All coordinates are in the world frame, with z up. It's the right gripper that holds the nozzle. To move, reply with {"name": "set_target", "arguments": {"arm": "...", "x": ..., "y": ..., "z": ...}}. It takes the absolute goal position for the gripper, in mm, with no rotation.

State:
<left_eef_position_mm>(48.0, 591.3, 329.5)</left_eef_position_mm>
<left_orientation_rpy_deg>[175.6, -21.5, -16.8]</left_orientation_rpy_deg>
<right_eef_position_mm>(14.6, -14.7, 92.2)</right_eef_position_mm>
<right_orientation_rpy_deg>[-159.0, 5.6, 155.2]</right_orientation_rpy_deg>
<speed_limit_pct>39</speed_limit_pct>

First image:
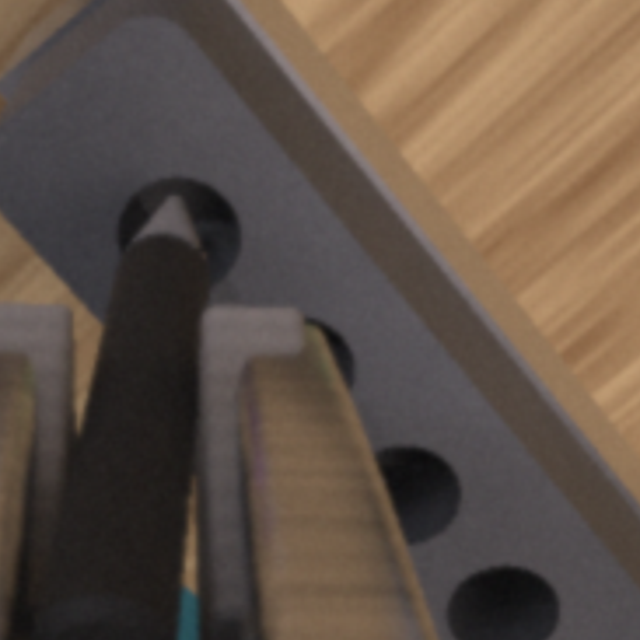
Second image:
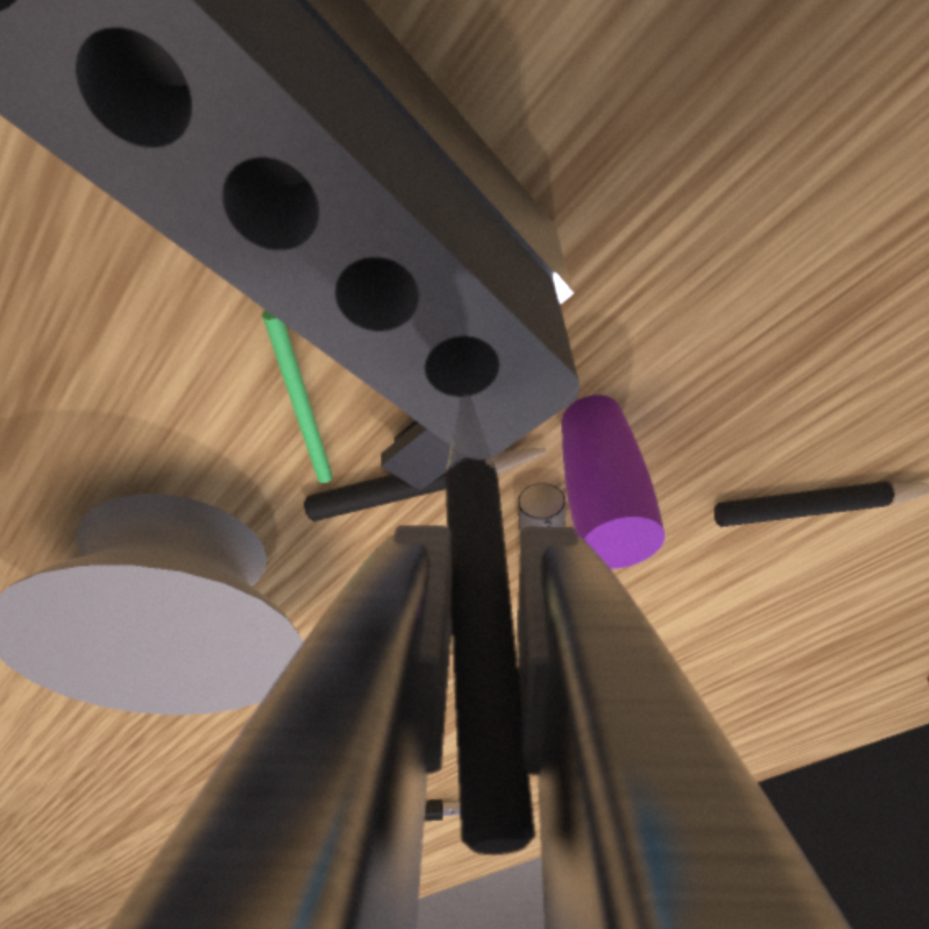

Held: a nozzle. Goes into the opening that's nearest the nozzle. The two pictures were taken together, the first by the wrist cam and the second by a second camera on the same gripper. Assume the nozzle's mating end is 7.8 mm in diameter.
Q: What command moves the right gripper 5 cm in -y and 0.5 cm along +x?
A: {"name": "set_target", "arguments": {"arm": "right", "x": 19.6, "y": -64.7, "z": 92.2}}
